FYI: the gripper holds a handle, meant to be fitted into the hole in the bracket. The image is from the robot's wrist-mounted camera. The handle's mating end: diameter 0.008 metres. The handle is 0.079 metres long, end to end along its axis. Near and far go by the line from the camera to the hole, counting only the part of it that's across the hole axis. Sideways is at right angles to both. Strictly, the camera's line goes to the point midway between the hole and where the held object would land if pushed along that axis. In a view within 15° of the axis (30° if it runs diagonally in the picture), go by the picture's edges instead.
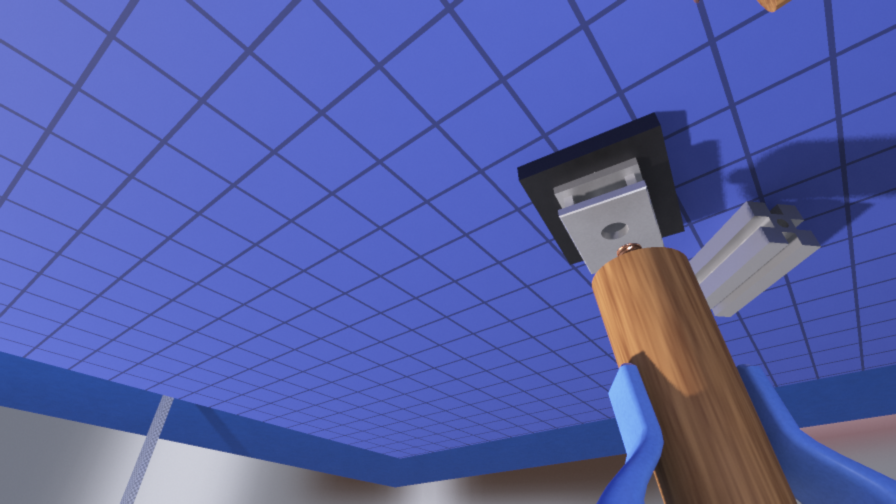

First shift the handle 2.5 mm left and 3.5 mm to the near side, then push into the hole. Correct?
No. That move goes the wrong way. Tilt the handle's rear end 3 degrees left, pivoting on its tip. Move the handle 2.5 mm left and 3.5 mm to the far side. Then slide it straight in.

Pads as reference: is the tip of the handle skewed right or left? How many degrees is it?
left, 2 degrees
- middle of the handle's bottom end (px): [628, 250]
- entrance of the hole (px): [614, 231]
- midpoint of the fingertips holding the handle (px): [679, 374]
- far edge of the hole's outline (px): [617, 238]
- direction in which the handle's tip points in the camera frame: [-0.04, -0.77, 0.63]
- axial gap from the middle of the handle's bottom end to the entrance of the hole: 11.4 mm
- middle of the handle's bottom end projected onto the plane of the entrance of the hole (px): [620, 223]
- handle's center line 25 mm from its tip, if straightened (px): [650, 320]
